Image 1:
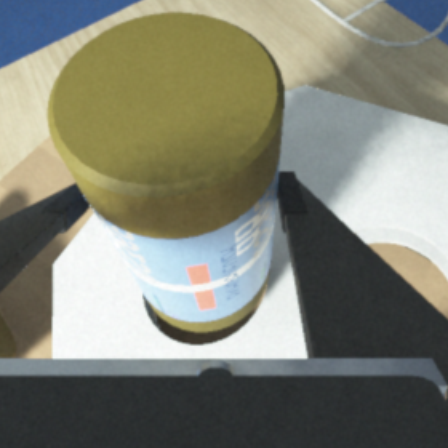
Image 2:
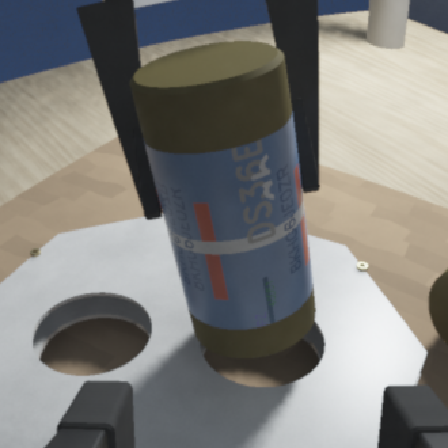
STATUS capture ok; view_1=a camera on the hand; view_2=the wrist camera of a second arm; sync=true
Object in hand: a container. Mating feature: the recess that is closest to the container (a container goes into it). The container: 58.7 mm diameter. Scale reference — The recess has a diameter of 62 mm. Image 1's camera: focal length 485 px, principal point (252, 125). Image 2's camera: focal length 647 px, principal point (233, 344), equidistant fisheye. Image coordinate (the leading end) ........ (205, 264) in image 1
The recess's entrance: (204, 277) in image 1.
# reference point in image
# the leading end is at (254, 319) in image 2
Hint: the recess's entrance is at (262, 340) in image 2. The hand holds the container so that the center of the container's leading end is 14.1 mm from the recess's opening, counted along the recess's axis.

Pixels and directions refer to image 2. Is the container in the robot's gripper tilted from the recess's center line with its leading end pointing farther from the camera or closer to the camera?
Closer
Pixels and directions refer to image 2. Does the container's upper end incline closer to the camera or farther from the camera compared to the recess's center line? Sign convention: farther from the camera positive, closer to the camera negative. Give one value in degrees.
2.3
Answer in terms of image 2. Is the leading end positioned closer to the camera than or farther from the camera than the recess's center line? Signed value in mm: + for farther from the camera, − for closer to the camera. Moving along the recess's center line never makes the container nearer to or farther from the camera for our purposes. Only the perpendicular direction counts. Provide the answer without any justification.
0
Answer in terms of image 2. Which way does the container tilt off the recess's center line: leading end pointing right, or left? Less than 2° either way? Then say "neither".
Right
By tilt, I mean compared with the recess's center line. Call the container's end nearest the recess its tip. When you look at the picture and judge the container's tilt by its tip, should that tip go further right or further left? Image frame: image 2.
The tip should go further left.
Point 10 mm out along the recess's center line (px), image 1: (199, 268)
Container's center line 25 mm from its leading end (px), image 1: (201, 243)
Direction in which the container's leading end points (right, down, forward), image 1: [0.00, 0.58, 0.81]
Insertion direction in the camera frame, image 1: [0.17, 0.62, 0.76]
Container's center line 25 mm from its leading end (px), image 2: (246, 276)
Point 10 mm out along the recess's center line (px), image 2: (263, 325)
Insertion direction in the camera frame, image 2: [-0.01, 0.72, 0.70]
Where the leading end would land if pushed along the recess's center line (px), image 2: (253, 340)
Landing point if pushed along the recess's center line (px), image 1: (213, 276)
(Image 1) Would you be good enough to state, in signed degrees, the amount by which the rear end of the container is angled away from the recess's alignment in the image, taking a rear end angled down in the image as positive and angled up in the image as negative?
+3.5°
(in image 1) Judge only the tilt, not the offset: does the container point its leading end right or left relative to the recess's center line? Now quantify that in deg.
9.8° left
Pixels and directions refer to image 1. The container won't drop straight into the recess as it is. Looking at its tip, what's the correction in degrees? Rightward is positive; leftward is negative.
+9.8°
